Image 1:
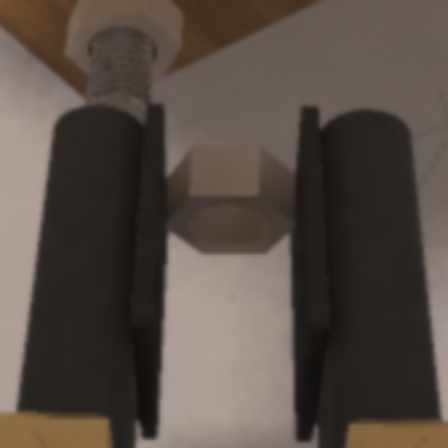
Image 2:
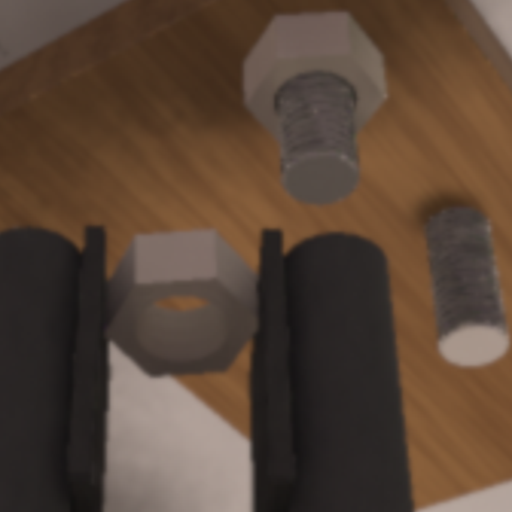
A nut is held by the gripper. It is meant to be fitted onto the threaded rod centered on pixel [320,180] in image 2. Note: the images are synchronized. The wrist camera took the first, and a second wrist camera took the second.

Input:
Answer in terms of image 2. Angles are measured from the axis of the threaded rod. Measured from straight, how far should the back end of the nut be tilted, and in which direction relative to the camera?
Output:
7°, away from the camera
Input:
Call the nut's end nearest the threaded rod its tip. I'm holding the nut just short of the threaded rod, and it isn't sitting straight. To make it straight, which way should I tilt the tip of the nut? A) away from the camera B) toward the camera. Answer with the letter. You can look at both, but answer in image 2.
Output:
B
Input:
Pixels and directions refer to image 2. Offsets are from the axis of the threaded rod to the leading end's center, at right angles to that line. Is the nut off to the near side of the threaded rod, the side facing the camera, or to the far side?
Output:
far
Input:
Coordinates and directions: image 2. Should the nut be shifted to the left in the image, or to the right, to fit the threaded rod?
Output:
It should be shifted to the right.
